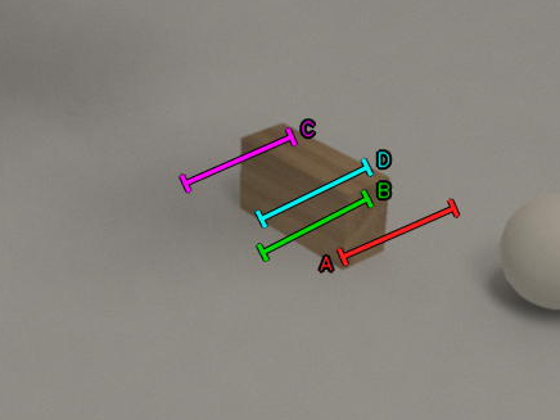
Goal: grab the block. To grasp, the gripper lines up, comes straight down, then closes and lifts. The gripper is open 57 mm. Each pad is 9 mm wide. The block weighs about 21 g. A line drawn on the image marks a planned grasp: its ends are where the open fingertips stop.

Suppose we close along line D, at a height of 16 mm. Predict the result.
It's held firmly, and lifts cleanly.
